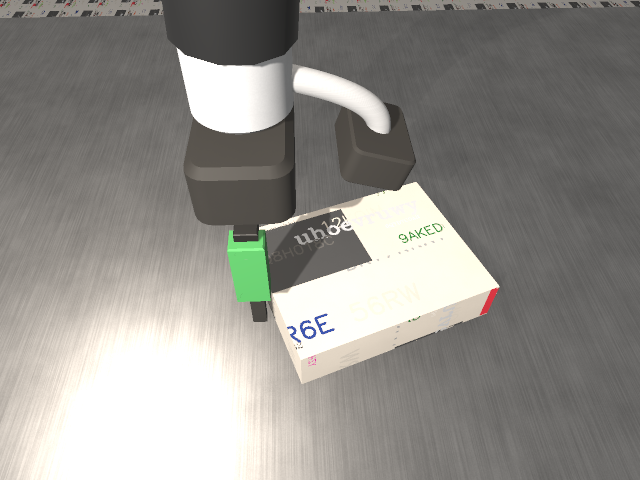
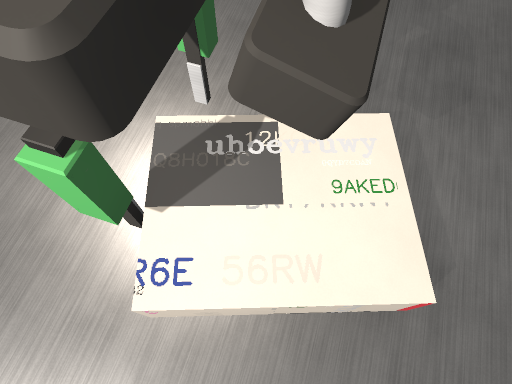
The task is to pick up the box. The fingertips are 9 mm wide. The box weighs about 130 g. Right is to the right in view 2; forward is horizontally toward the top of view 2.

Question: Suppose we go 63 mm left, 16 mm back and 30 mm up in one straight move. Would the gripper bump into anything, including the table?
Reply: No.
